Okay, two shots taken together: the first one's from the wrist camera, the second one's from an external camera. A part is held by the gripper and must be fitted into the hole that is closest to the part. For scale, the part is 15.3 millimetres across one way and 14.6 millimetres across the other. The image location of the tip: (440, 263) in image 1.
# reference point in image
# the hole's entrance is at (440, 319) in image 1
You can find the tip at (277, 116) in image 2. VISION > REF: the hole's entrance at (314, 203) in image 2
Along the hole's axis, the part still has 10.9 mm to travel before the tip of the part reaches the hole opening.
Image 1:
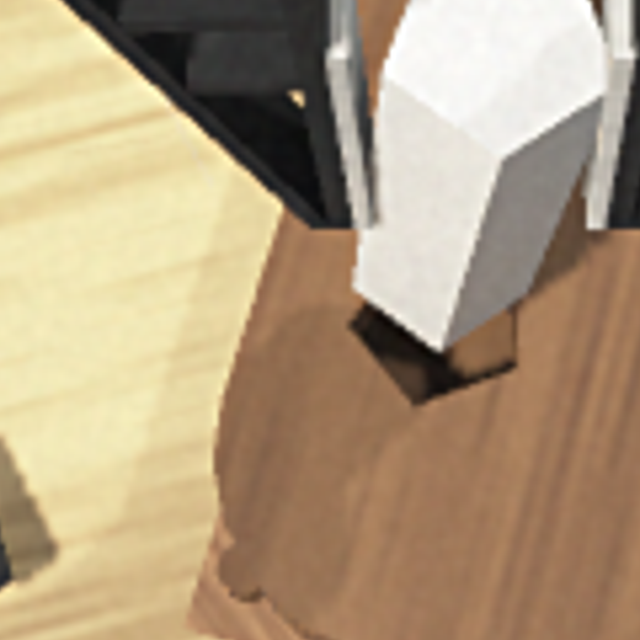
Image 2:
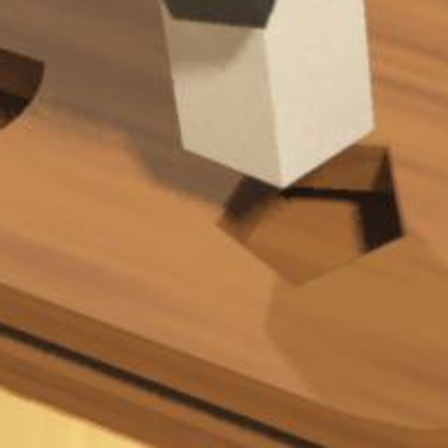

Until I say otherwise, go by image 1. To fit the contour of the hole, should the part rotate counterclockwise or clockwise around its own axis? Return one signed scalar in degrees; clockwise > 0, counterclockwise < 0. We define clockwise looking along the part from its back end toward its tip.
15.0
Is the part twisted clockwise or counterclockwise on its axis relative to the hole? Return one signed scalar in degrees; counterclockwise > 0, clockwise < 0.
15.0
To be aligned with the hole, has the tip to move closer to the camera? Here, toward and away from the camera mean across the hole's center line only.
yes
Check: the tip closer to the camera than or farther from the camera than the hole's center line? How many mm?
farther, 1.7 mm
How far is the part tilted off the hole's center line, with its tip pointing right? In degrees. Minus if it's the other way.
-5.4
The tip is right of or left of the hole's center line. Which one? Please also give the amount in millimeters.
right, 0.3 mm
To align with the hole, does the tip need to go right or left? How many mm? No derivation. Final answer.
left, 0.3 mm
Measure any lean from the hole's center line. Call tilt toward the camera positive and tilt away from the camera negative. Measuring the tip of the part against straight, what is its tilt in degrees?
-2.3°
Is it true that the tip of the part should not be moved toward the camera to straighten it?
No
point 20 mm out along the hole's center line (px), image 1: (436, 247)
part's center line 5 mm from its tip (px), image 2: (272, 72)
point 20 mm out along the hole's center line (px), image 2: (281, 46)
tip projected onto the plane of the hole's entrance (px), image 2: (295, 199)
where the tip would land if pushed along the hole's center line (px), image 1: (442, 302)
